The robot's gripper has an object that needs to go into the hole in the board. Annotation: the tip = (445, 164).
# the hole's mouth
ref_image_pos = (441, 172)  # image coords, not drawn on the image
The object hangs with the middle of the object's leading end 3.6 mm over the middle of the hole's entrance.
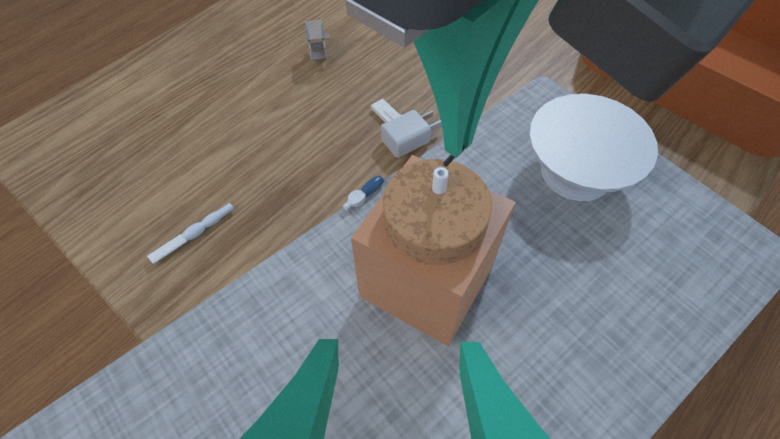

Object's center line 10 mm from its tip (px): (452, 156)
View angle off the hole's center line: 38 degrees
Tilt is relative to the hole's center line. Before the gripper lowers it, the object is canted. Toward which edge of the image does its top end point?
Right
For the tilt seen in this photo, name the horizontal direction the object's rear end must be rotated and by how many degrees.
Left, 17°
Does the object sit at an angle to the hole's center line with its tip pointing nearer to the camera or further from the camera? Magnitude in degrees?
Further, 12 degrees
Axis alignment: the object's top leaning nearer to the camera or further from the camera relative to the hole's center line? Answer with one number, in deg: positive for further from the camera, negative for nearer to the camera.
-12
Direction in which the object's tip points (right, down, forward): [-0.24, 0.29, 0.93]
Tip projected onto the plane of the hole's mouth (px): (445, 168)
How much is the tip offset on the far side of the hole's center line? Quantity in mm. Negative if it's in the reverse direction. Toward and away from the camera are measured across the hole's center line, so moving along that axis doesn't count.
+3.2
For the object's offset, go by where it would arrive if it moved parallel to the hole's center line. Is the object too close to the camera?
No.
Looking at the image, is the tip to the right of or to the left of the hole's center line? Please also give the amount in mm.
Right, 1.7 mm
